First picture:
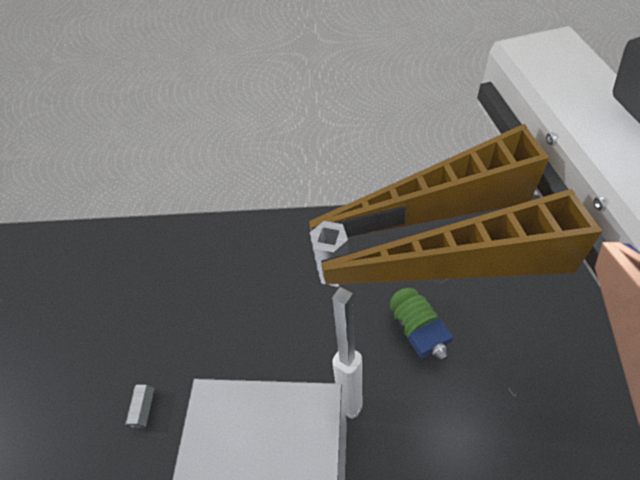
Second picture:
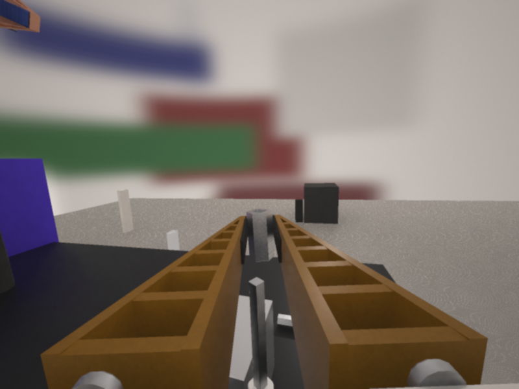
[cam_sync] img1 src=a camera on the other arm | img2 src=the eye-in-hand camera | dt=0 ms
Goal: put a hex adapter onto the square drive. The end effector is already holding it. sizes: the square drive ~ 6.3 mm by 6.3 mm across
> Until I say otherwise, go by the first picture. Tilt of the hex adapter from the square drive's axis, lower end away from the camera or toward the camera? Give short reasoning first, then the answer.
If it were straight, the hex adapter would be seen about 32° from end-on
It's seen about 30° from end-on
Its back end leans 32 - 30 = 2° toward the camera, so its lower end points away from the camera
=> away
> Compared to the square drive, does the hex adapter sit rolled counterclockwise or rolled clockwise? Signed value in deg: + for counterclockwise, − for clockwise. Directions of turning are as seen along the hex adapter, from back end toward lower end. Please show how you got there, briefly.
Across its lower end, its midline runs from [318, 269] to [350, 275]
Matched to the square drive, that would run from [320, 265] to [348, 279]
So it's rolled about 16° counterclockwise
=> 16
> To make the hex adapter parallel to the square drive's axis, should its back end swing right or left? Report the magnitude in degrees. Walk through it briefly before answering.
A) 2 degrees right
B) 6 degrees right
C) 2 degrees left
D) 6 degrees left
Lower end at [334, 272]
20 mm back along its center line: [330, 245]
If it were straight, that would be at [331, 243]
The difference has a component of 1.6 px left
At about 2.71 px/mm, that's 1.6 / 2.71 = 0.6 mm
Its back end leans asin(0.6 / 20) = 2° that way, so its lower end points right
=> A
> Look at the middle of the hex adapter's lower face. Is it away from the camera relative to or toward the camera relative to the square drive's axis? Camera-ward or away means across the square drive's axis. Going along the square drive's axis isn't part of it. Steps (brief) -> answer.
The first picture: lower end at [334, 272], square drive at [342, 295]
The second picture: lower end at [262, 256], square drive at [256, 281]
Let g be the gap along the axis, d the offset away from the first picture's camera, and s the offset to the right in the first picture
s ≈ -2.5 mm
In the first picture it looks 9.6 mm out along the axis: 0.49 g + 0.87 d + 0.01 s = 9.6
In the second picture it looks 12.5 mm out along the axis: 0.85 g - 0.11 d - 0.51 s = 12.5
Solving: g = 13.6 mm, d = 3.4 mm
=> away
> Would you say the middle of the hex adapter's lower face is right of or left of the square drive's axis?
left
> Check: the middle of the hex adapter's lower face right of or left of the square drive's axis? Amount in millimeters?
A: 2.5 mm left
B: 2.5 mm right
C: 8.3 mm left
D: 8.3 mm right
A
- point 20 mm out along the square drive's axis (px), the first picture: [340, 270]
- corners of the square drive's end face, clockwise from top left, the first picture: [339, 286], [352, 293], [344, 304], [331, 298]
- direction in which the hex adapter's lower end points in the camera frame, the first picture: [0.09, 0.53, 0.84]
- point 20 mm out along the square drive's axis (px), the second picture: [255, 247]
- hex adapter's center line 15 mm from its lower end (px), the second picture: [260, 230]
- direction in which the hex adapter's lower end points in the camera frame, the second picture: [0.07, 0.99, 0.13]
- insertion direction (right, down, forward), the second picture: [0.03, 0.99, 0.16]
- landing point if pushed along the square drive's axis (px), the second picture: [262, 279]
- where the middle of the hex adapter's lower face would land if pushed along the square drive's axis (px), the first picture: [335, 289]
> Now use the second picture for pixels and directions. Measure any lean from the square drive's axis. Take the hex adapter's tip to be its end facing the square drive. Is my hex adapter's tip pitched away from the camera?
No.
